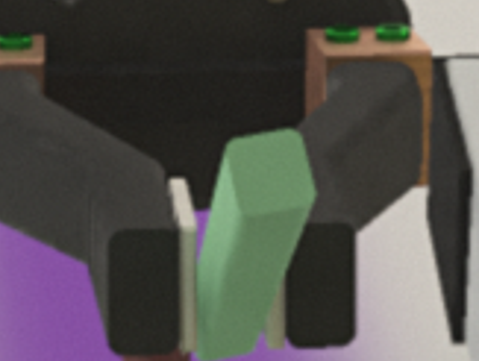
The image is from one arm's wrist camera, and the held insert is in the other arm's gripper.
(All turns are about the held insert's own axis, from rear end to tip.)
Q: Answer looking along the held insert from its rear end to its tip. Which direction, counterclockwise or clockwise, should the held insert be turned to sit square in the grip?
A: Counterclockwise
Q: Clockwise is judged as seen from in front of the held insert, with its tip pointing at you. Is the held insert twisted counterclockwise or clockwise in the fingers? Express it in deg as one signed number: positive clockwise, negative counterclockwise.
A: -9
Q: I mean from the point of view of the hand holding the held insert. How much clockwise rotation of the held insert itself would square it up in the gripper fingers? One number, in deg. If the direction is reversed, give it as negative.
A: -9
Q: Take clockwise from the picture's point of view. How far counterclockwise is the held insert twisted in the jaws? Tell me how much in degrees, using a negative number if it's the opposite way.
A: 9
